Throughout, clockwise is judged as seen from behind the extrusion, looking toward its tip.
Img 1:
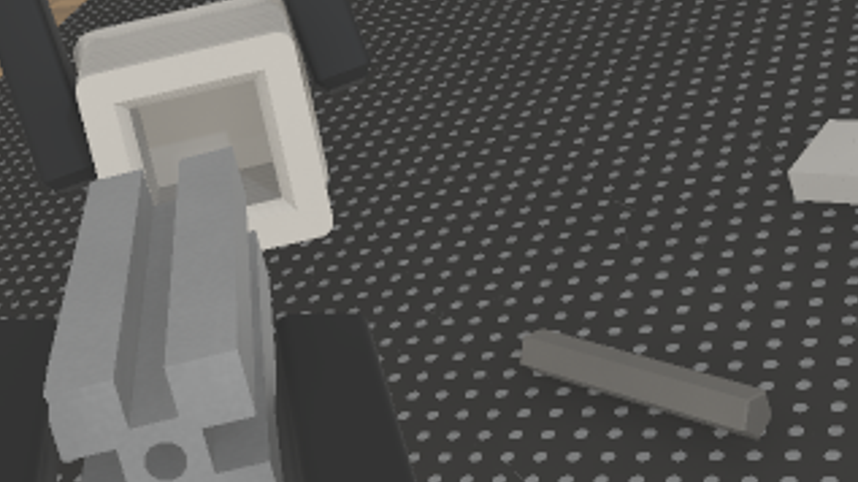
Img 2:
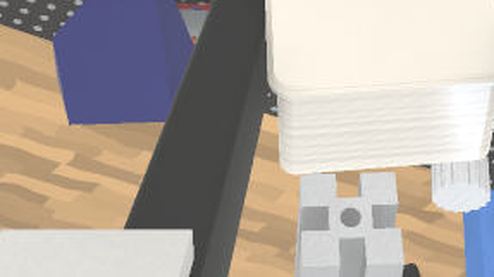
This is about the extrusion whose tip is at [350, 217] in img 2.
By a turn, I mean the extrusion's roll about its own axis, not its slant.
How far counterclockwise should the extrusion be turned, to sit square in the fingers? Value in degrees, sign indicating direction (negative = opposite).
-15
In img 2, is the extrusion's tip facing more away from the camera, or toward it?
toward
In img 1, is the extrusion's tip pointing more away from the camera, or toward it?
away
